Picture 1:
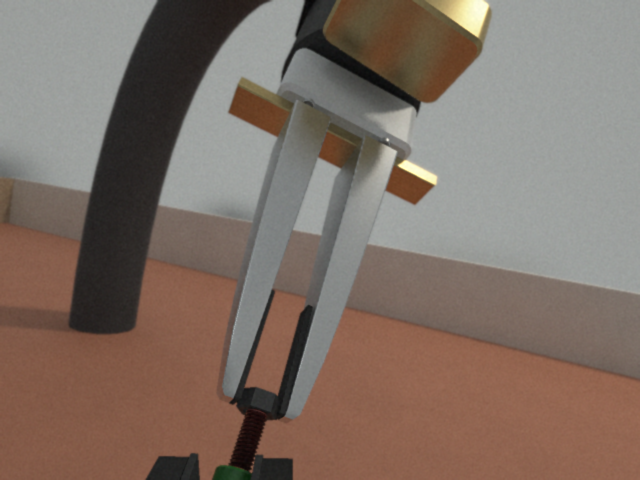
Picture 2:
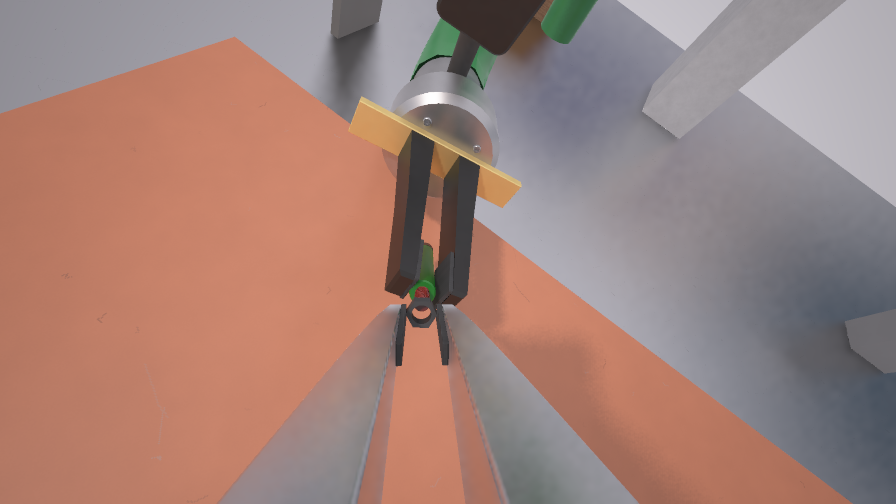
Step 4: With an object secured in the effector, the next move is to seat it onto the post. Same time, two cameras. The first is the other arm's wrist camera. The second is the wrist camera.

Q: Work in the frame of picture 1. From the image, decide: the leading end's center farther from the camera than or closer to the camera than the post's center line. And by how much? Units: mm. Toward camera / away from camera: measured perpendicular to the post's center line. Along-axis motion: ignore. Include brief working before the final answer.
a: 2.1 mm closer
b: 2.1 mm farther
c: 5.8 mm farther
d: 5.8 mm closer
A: Picture 1: leading end at [255, 413], post at [257, 413]
Picture 2: leading end at [421, 309], post at [421, 304]
Let g be the gap along the axis, d the offset away from picture 1's camera, and s the offset to the right in picture 1
s ≈ -0.4 mm
In picture 1 it looks -0.3 mm out along the axis: 0.96 g - 0.28 d = -0.3
In picture 2 it looks 2.1 mm out along the axis: 0.31 g + 0.94 d - 0.16 s = 2.1
Solving: g = 0.3 mm, d = 2.1 mm
Final answer: b
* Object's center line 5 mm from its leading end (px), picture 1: [261, 395]
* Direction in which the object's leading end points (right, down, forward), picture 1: [-0.21, 0.76, -0.61]
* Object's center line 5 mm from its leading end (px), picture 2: [421, 314]
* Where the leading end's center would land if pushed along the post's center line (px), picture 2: [421, 309]
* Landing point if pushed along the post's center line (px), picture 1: [255, 415]
